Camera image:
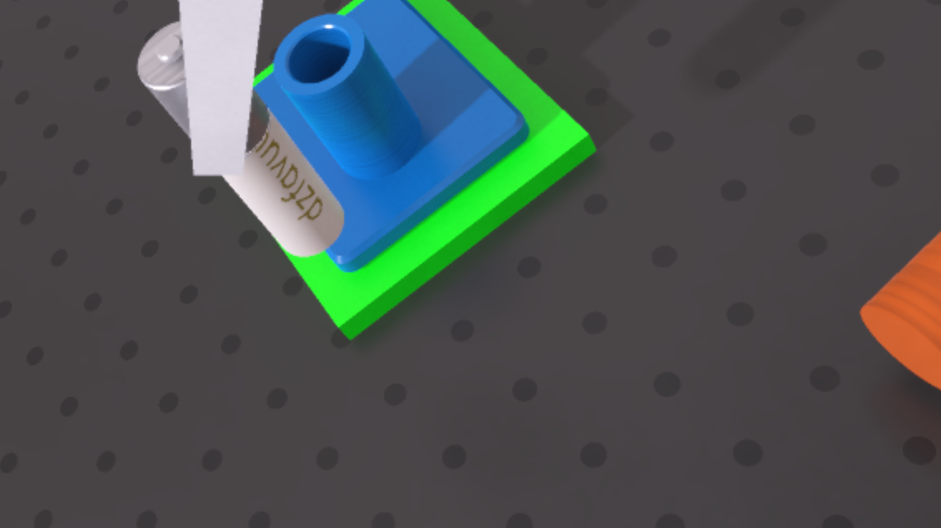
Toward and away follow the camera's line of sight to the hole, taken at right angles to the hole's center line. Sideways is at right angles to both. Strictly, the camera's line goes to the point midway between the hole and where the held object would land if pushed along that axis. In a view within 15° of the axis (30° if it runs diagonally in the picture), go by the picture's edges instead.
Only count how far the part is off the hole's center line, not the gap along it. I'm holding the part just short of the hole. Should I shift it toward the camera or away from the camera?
I should shift it away from the camera.
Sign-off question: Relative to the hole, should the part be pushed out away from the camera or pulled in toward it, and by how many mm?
Out away from the camera, 30.3 mm
